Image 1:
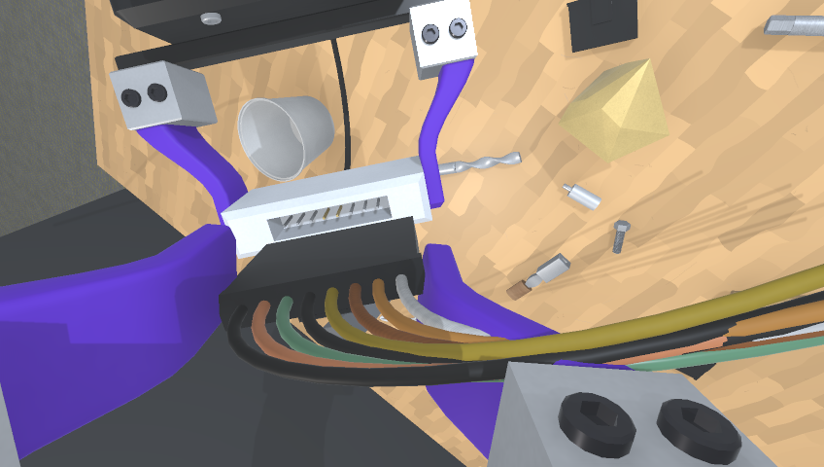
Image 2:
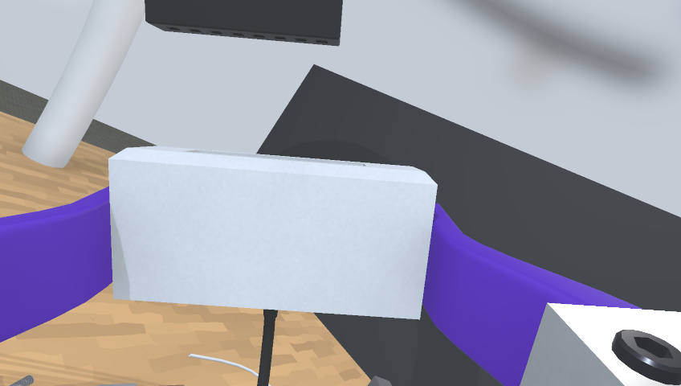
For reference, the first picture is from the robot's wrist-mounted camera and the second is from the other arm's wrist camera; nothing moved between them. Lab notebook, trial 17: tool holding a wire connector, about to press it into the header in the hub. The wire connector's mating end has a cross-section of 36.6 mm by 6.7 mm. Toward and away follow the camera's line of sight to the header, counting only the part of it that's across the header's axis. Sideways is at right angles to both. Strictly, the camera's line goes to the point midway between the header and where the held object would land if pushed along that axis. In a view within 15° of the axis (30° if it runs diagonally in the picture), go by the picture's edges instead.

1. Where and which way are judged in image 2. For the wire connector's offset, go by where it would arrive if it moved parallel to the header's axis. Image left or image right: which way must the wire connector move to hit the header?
Image right

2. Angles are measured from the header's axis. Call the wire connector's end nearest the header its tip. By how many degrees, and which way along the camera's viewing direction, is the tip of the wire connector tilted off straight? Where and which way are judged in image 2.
3° away from the camera

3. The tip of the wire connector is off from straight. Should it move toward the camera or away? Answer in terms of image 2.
toward
